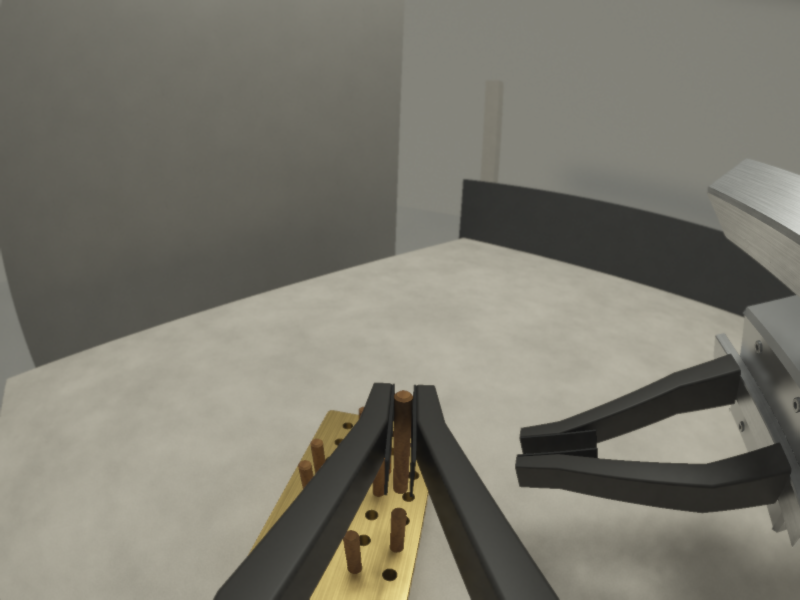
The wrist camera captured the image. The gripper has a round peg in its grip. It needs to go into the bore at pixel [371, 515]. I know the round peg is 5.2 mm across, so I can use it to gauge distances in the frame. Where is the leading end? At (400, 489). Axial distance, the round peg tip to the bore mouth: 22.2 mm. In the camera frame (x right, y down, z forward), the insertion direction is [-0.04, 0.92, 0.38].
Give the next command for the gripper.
Shift the round peg 10.6 mm to the left and 3.5 mm further from the camera. Then slide it straight in.
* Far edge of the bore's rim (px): (371, 509)
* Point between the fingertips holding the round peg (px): (403, 401)
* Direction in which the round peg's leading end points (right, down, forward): [-0.02, 0.91, 0.41]
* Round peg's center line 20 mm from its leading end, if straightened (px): (402, 451)
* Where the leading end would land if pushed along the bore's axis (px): (398, 522)
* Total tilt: 2°
